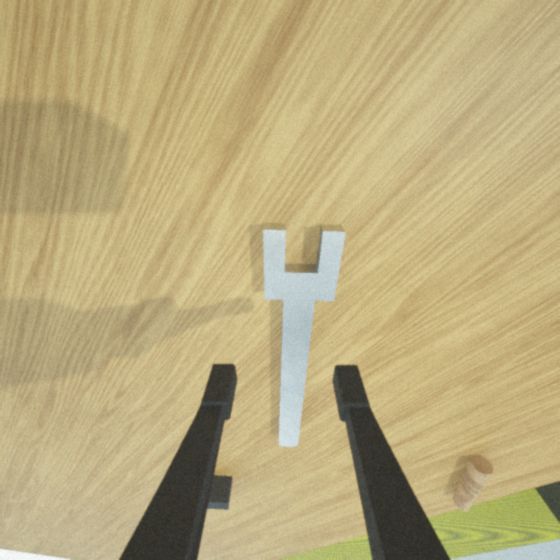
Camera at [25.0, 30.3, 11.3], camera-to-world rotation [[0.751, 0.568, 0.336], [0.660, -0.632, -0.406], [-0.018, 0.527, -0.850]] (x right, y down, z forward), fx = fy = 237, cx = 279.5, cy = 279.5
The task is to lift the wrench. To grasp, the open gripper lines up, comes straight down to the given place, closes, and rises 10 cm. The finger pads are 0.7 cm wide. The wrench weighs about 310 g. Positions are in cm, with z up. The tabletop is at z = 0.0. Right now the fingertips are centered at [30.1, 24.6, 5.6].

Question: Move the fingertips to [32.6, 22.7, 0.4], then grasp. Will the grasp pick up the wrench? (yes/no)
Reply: yes
